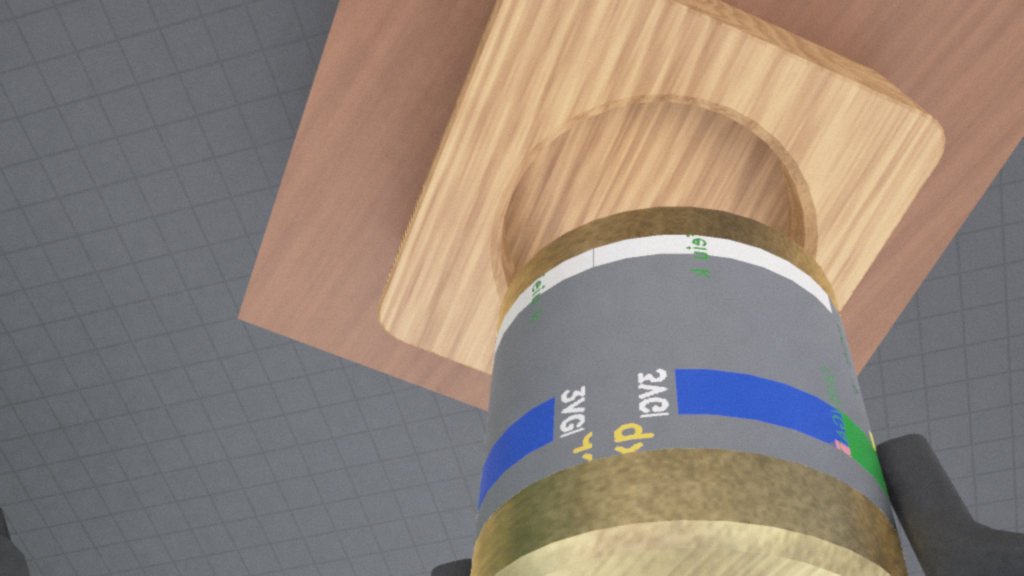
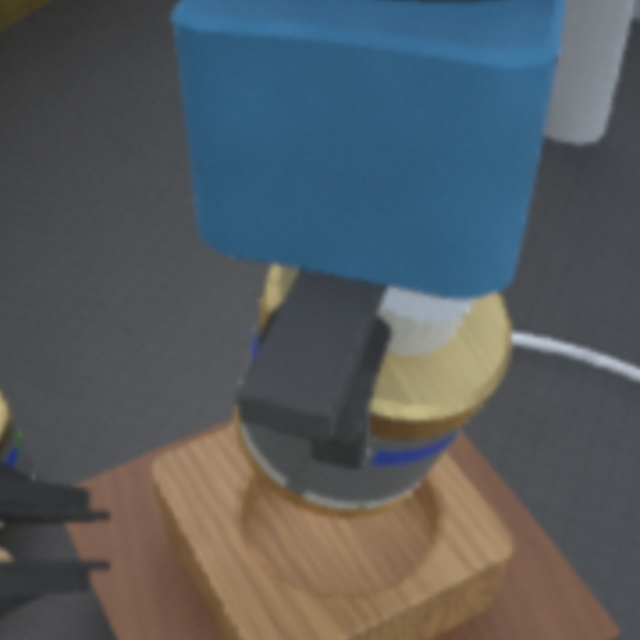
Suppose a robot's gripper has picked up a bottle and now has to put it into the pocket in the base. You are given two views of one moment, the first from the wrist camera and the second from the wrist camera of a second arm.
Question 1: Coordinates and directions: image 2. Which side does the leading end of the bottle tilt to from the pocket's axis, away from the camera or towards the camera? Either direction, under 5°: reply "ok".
away

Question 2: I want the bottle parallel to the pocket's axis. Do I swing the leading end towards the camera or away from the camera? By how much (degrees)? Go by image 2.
towards, 11°

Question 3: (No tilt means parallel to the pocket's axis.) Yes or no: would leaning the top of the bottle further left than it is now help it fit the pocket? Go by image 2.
yes

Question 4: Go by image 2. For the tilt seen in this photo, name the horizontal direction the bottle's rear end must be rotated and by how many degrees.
Left, 13°

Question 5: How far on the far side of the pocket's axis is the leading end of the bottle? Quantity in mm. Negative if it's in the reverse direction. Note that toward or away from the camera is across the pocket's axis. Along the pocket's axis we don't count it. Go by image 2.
0
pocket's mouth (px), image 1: (652, 254)
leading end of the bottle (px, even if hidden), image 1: (663, 329)
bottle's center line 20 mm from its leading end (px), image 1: (670, 426)
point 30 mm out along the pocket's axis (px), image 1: (667, 327)
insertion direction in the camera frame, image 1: [0.05, -0.45, 0.89]
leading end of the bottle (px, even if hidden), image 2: (334, 427)
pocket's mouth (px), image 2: (340, 504)
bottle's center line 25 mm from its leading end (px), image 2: (358, 378)
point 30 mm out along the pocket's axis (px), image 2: (344, 441)
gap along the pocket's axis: 35 mm
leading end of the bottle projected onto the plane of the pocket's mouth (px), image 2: (331, 503)
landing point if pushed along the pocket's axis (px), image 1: (645, 242)

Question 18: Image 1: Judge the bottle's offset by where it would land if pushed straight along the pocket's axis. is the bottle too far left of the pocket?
yes
